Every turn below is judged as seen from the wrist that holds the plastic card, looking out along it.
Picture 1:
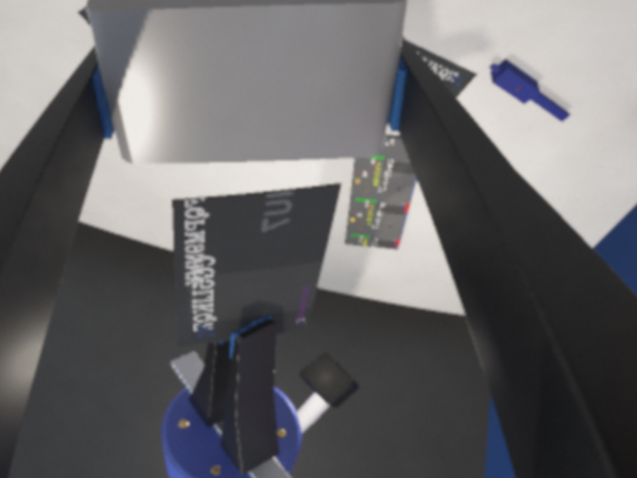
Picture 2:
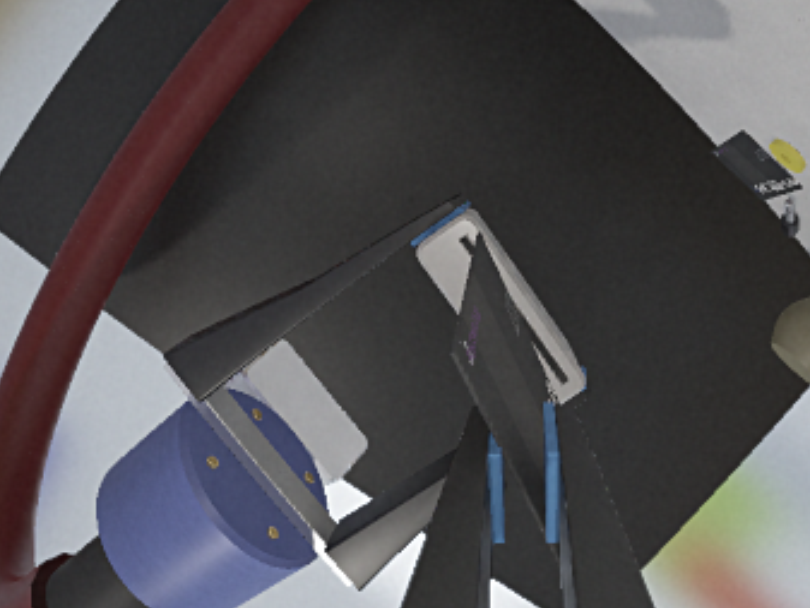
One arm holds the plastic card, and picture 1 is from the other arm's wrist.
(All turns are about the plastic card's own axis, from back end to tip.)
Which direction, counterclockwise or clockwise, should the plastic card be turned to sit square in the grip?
Clockwise

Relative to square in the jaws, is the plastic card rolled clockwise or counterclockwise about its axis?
Counterclockwise
